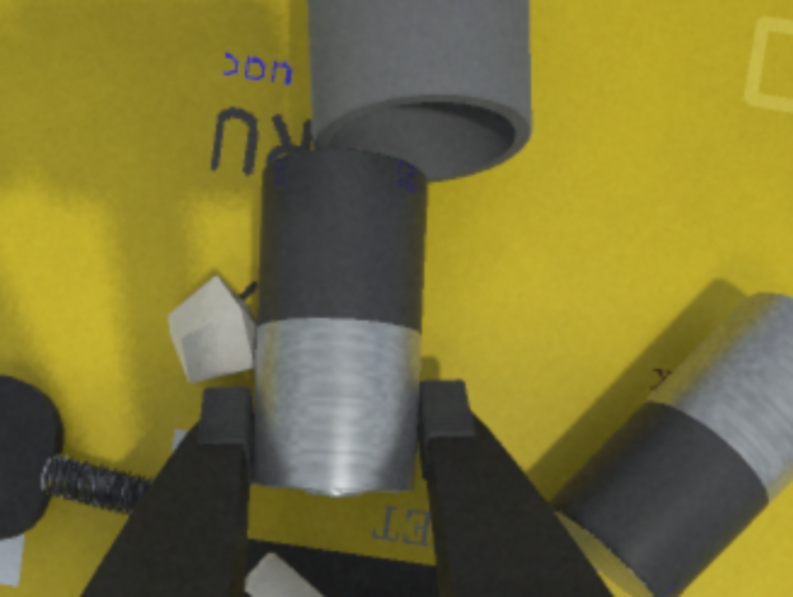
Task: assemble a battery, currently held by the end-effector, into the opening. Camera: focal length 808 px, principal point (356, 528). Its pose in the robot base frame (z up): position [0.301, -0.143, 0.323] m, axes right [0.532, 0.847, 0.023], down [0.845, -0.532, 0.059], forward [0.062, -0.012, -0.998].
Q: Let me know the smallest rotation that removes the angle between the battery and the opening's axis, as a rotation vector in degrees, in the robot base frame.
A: [0, -1, 4]
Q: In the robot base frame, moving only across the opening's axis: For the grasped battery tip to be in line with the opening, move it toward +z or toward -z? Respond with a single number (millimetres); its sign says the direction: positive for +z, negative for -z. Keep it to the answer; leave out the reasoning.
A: +10
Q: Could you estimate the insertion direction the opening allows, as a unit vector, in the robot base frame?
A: [-0.86, 0.50, 0.00]
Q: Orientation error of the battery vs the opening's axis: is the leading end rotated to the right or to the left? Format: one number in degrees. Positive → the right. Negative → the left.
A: +4
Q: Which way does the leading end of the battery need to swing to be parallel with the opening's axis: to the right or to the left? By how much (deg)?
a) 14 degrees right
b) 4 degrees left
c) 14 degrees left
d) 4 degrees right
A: b
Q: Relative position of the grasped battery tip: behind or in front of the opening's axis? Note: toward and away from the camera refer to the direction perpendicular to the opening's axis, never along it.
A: Behind
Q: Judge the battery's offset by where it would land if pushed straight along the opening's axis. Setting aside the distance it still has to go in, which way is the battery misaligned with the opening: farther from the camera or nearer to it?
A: Farther
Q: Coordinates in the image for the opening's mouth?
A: (421, 145)
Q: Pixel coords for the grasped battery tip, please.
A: (345, 180)
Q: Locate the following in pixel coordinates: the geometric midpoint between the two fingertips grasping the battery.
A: (335, 406)
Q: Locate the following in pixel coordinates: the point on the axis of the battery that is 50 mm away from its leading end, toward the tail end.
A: (335, 434)
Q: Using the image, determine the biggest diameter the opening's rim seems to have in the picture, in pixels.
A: 186 px
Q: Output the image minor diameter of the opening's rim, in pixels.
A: 76 px
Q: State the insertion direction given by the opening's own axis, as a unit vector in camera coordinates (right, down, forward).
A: [-0.03, -1.00, -0.06]
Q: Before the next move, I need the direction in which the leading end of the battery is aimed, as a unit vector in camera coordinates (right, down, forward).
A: [0.04, -1.00, -0.07]
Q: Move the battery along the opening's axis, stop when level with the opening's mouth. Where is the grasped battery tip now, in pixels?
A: (344, 167)
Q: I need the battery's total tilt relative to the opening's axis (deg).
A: 4 degrees
